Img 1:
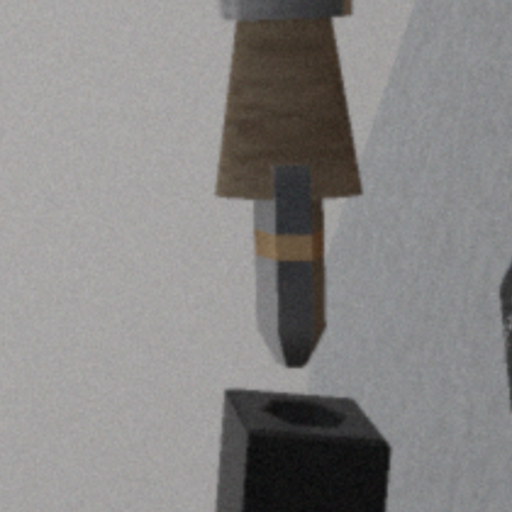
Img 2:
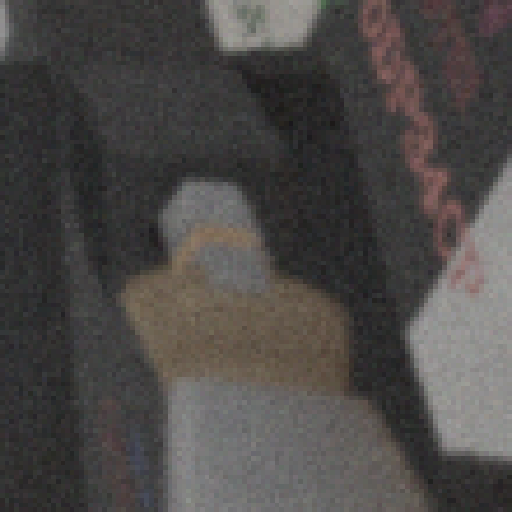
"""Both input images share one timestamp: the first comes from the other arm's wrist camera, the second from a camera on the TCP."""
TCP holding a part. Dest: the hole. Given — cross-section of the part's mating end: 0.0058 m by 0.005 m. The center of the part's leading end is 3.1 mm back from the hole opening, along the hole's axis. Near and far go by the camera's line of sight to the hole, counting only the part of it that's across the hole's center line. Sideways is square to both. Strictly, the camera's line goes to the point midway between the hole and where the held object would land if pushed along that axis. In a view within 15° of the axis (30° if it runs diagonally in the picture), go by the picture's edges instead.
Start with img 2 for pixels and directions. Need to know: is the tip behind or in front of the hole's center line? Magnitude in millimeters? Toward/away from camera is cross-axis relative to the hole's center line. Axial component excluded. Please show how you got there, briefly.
Img 2: tip at (203, 201), hole at (201, 235)
Img 1: tip at (292, 363), hole at (304, 412)
Let g be the gap along the axis, d the offset away from img 2's camera, and s the offset to the right in img 2
s ≈ 1.1 mm
In img 2 it looks -1.7 mm out along the axis: 0.43 g + 0.9 d - 0.01 s = -1.7
In img 1 it looks 4.0 mm out along the axis: 0.95 g - 0.25 d + 0.21 s = 4.0
Solving: g = 3.1 mm, d = -3.4 mm
So: In front, 3.4 mm

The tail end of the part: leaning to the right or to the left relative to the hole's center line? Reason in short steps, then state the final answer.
Tip at (203, 201)
30 mm back along its center line: (269, 440)
If it were straight, that would be at (329, 444)
The difference has a component of 51.8 px to the left
At about 19.91 px/mm, that's 51.8 / 19.91 = 2.6 mm
Its tail end leans asin(2.6 / 30) = 5° that way, so its tip points to the right
So: Left

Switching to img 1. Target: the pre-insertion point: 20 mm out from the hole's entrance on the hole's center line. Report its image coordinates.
(322, 182)

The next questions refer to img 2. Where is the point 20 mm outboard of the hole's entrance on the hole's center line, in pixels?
(276, 387)

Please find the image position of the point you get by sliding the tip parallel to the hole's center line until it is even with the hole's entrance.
(193, 181)

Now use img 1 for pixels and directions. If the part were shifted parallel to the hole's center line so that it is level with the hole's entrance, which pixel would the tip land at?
(289, 397)

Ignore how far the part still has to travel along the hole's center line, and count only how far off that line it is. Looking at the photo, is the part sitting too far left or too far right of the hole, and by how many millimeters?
Too far left, 1.3 mm
